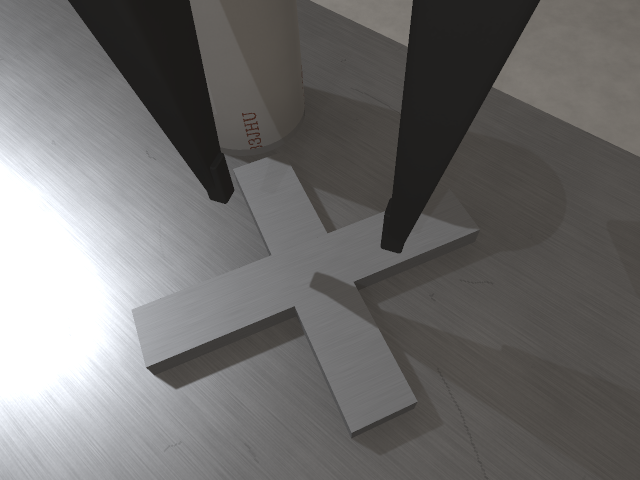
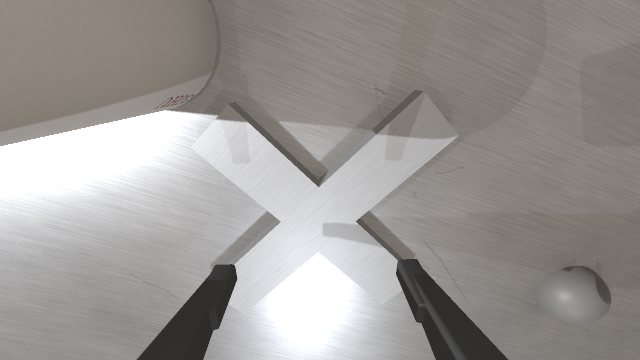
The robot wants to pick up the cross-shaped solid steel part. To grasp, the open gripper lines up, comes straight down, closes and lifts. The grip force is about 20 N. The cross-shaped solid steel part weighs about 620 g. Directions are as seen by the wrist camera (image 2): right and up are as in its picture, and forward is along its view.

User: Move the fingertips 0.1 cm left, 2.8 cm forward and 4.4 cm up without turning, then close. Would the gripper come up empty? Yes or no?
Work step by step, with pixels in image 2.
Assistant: Open fingertips: (253, 162) and (377, 160)
Their height above the table: 0.6 cm
Way in: a finger hits the cross-shaped solid steel part at (383, 155).
Answer: Yes

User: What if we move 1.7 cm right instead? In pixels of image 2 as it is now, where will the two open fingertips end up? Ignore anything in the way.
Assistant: (281, 271) and (440, 267)

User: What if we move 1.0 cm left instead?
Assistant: (210, 271) and (370, 267)

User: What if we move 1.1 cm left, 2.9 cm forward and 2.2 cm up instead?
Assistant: (233, 207) and (357, 204)

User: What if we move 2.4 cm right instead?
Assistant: (297, 271) and (456, 267)

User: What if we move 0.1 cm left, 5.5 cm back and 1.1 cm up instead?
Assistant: (126, 321) and (483, 310)

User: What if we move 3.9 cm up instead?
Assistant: (236, 170) and (396, 167)

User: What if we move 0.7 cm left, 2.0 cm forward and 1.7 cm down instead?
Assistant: (235, 291) and (367, 287)
